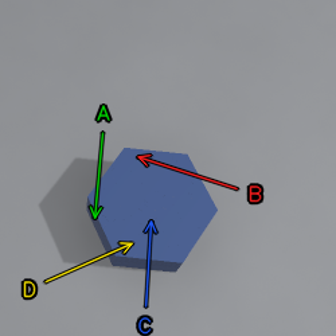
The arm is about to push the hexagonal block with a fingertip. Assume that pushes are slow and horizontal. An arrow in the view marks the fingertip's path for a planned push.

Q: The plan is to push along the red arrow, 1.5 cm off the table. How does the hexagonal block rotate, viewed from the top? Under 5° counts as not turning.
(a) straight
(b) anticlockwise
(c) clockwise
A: b
